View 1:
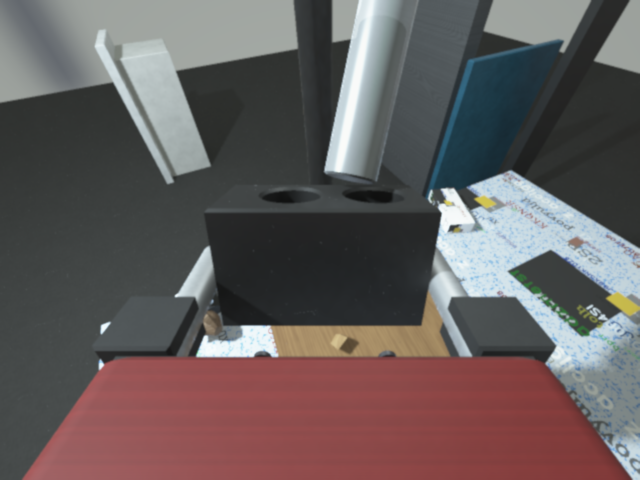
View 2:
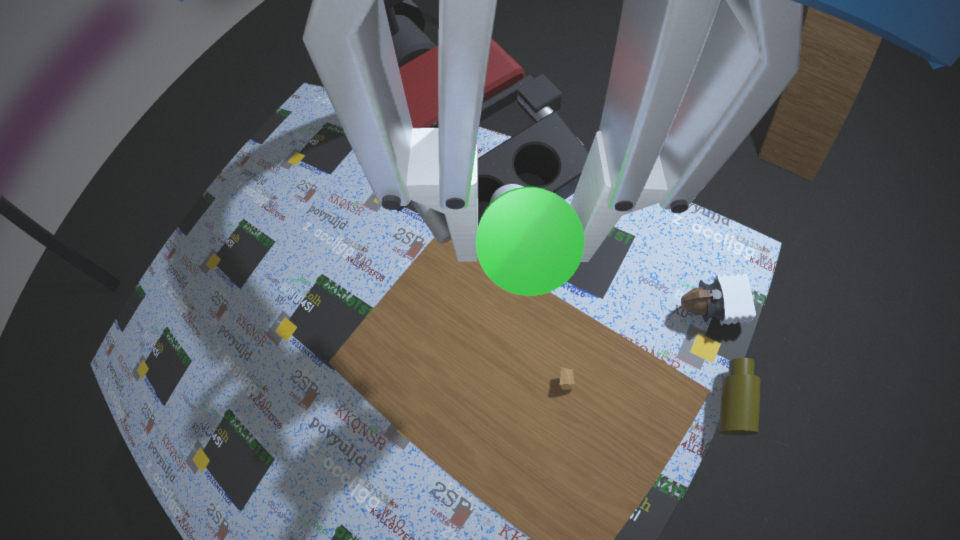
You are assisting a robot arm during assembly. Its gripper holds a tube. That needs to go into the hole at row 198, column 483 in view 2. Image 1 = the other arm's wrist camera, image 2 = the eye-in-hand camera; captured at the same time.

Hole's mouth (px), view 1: (374, 194)
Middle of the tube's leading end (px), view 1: (349, 178)
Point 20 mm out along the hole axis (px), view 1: (378, 147)
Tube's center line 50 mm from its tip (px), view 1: (373, 70)
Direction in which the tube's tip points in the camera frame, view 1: [-0.20, 0.97, 0.14]
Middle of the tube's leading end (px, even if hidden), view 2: (512, 207)
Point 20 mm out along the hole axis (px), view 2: (483, 188)
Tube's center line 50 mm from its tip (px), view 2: (517, 216)
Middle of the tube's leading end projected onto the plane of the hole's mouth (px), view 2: (512, 208)
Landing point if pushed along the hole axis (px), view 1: (349, 187)

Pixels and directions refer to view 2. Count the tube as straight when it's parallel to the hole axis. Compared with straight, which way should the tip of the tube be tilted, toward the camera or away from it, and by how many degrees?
Toward the camera, 19°

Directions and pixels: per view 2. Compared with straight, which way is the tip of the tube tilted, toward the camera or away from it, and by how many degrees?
Away from the camera, 19°

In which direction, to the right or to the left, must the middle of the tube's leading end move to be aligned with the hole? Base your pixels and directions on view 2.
Left

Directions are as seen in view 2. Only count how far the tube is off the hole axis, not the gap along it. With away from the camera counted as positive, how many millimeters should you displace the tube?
4.4 mm

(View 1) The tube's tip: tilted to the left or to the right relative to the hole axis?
Left

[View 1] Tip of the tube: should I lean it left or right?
Right.
